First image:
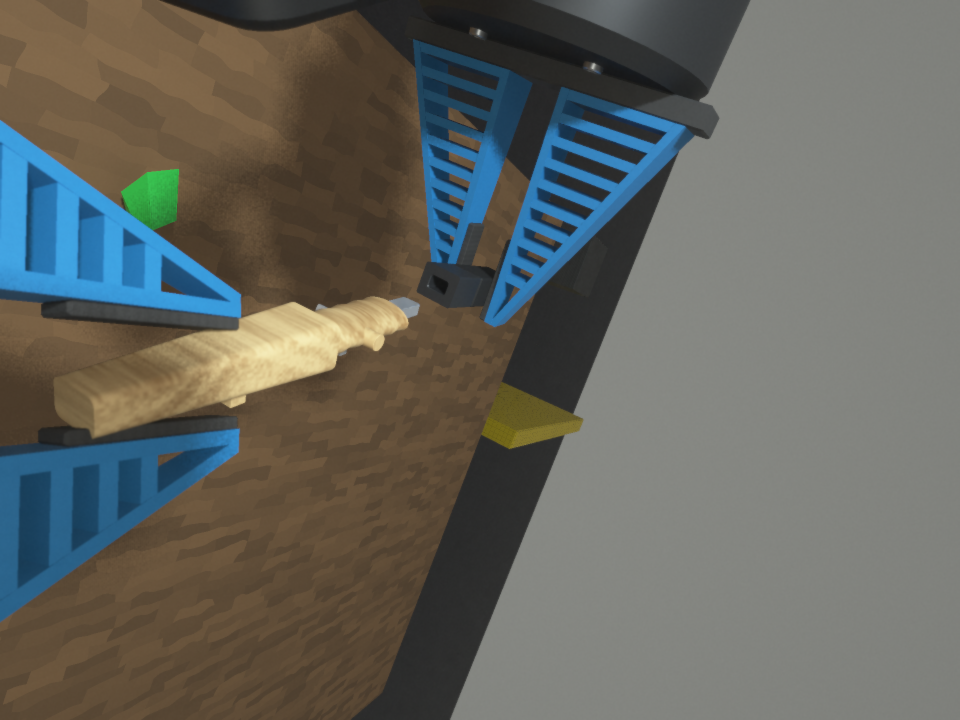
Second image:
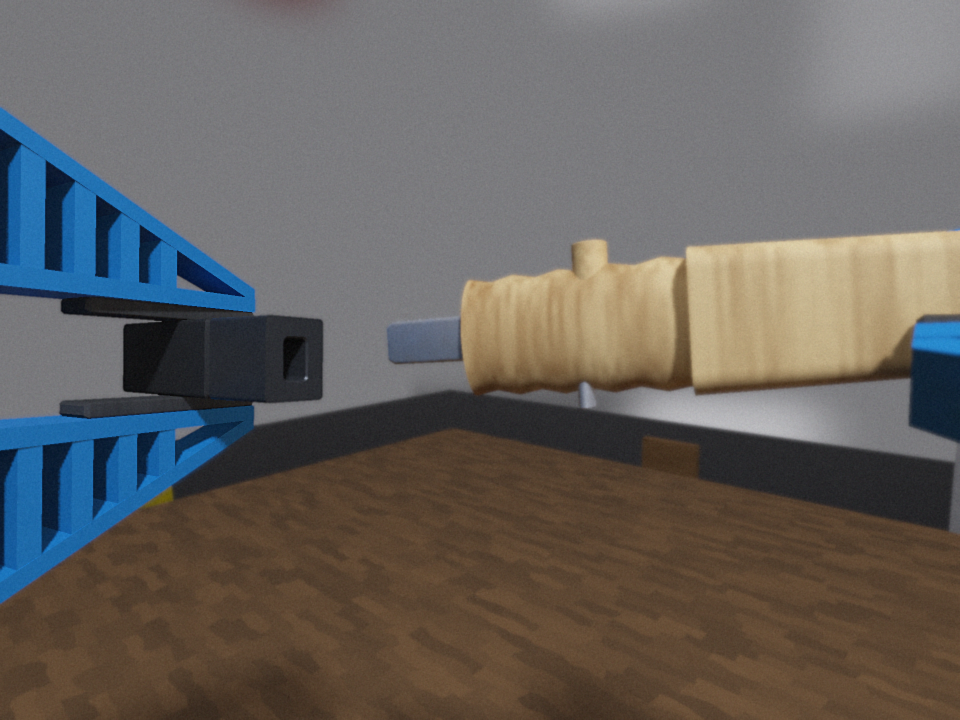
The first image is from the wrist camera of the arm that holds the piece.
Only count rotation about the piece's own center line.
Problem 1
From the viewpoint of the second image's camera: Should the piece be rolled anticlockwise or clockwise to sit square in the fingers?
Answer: Anticlockwise
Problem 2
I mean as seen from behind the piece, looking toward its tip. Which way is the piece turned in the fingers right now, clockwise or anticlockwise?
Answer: Clockwise
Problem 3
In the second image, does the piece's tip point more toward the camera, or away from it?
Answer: Away
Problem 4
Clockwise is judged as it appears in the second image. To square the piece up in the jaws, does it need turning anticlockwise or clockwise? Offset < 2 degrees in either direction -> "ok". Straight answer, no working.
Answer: Anticlockwise
